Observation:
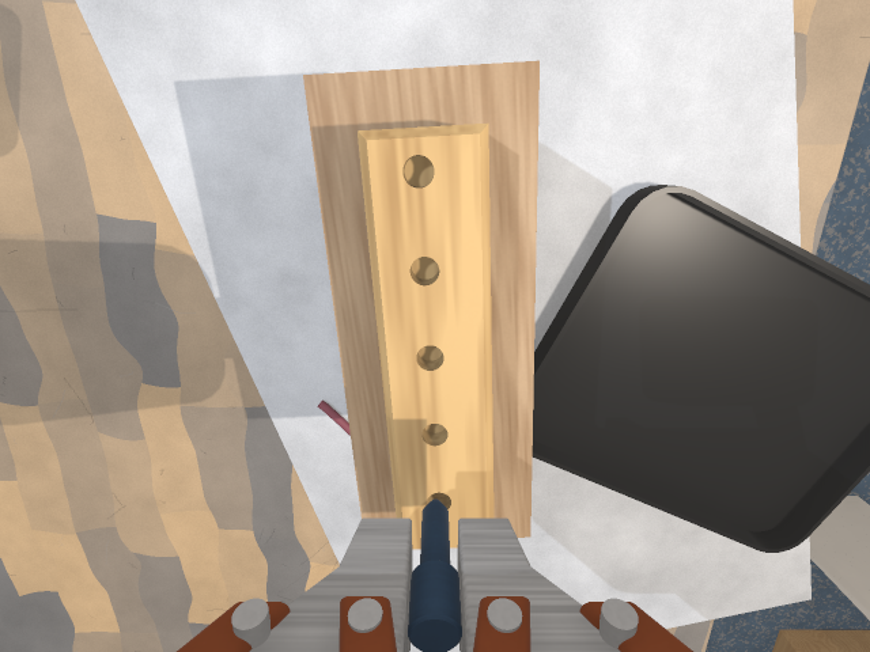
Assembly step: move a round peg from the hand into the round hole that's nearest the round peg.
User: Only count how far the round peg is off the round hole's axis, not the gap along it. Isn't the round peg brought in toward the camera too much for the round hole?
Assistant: No
